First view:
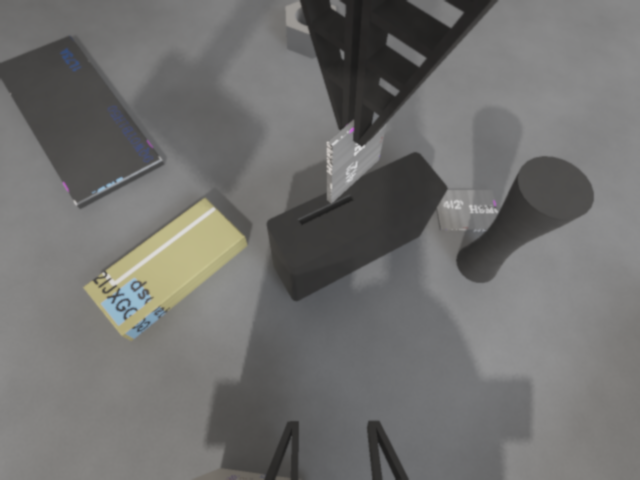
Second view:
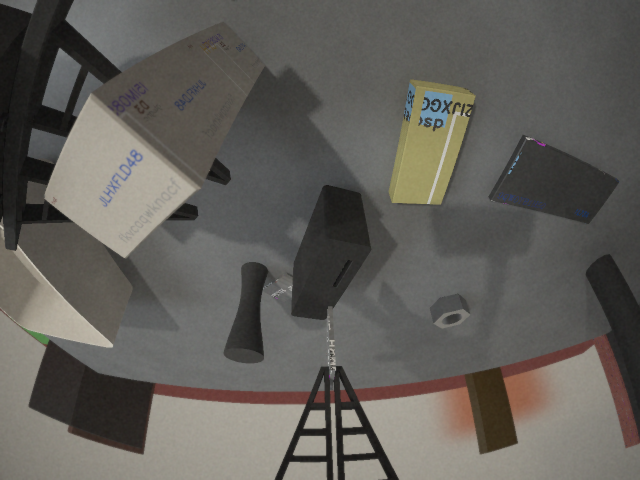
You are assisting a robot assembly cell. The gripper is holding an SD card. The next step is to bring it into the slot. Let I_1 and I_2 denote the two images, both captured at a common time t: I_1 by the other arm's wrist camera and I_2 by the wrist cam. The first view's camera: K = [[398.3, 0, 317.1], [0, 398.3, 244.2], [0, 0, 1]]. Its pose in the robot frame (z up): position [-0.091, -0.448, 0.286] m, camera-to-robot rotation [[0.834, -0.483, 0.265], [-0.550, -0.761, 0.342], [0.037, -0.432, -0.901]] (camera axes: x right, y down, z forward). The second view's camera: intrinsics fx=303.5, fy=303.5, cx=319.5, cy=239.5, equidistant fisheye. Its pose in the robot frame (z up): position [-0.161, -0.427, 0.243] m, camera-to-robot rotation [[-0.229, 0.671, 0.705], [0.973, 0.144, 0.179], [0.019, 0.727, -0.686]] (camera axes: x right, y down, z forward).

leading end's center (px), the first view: [353, 179]
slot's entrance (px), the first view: [326, 209]
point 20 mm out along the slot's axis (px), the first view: [329, 181]
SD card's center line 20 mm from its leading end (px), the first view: [357, 144]
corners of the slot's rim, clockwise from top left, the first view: [298, 219], [350, 195], [353, 199], [301, 224]
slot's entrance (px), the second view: [341, 274]
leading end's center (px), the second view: [329, 320]
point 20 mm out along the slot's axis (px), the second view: [344, 307]
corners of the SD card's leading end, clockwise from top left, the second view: [327, 306], [332, 306], [329, 332], [325, 332]
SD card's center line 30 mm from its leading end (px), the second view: [331, 376]
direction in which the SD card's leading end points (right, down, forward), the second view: [-0.02, -0.67, 0.75]
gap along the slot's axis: 25.4 mm
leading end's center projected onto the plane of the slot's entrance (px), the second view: [327, 278]
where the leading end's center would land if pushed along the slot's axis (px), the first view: [346, 216]

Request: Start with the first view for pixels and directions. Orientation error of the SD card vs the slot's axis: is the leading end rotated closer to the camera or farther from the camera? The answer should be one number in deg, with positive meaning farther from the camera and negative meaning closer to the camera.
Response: 4

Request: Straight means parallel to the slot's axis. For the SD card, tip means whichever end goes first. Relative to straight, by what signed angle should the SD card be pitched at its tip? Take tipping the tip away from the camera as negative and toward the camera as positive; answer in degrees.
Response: +4°

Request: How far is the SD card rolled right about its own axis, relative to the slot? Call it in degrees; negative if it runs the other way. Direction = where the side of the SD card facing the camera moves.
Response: 16

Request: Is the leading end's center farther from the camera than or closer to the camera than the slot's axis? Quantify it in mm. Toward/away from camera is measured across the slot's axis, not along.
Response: closer, 1.7 mm

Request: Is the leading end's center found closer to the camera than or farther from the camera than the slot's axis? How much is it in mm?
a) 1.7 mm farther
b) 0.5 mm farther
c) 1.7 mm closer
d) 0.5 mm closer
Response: c

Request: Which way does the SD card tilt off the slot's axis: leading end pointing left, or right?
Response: right

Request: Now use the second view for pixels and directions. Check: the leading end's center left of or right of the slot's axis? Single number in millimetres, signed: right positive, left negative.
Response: -7.9

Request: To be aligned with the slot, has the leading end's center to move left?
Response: no
